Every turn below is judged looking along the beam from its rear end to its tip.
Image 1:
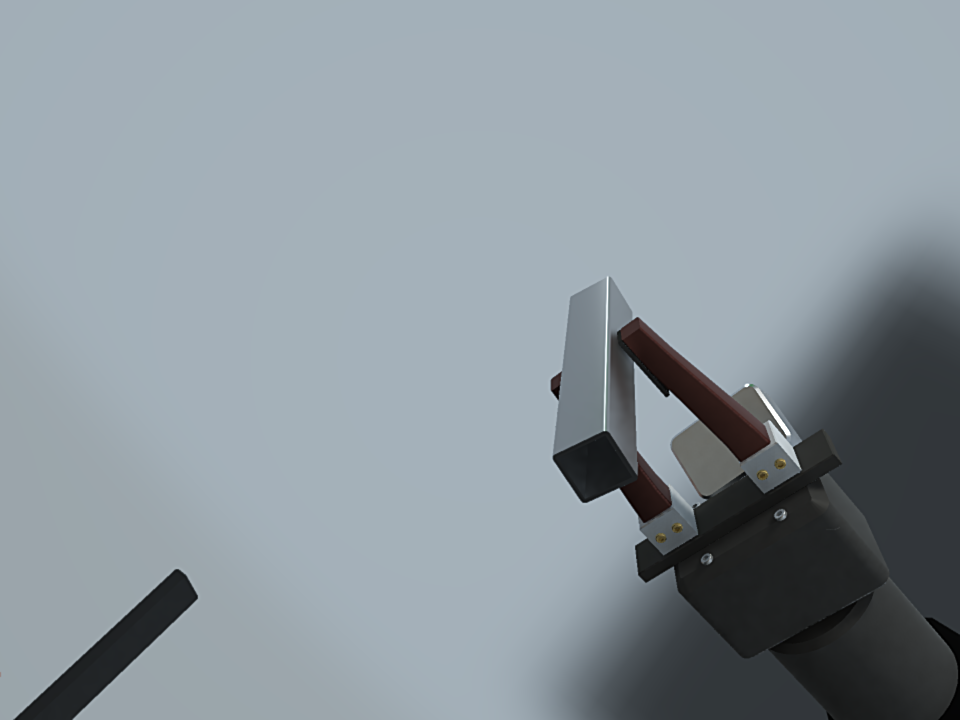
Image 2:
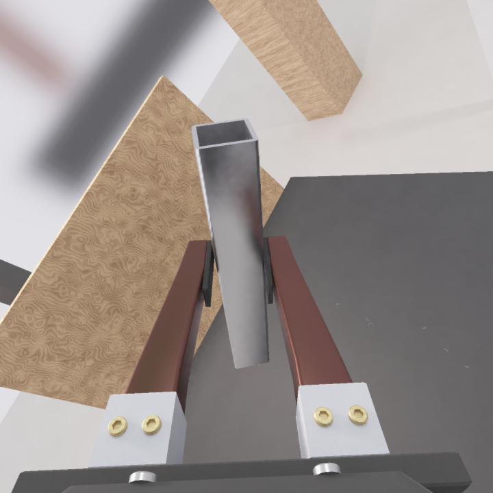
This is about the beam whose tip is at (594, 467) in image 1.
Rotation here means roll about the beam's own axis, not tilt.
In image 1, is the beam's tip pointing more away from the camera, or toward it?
Toward
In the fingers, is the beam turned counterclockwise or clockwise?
Counterclockwise
